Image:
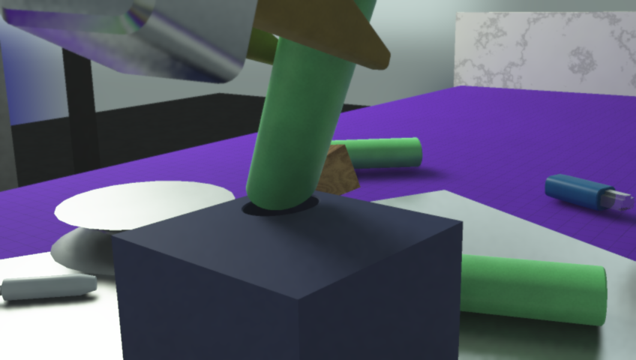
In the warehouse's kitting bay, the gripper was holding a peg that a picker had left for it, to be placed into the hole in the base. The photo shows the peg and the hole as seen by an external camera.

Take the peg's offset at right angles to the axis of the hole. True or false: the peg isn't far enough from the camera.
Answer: False
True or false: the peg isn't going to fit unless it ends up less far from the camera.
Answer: True
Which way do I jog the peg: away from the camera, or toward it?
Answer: toward
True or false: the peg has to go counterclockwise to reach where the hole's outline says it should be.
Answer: False.
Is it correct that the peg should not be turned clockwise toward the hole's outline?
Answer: No
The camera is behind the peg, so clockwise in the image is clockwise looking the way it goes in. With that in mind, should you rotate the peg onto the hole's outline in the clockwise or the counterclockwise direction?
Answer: Rotate it in the clockwise direction.
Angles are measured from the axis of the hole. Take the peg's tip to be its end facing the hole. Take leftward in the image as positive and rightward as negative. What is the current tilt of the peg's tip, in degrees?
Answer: 11.8°
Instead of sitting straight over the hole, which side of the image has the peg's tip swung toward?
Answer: Left
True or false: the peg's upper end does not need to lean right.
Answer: true
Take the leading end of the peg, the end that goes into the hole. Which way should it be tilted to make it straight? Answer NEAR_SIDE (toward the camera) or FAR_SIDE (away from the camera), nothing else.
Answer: NEAR_SIDE
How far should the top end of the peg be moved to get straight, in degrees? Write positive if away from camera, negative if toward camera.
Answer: +32.1°
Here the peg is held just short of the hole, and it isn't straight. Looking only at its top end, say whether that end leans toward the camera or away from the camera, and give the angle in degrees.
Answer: Toward the camera, 32.1°
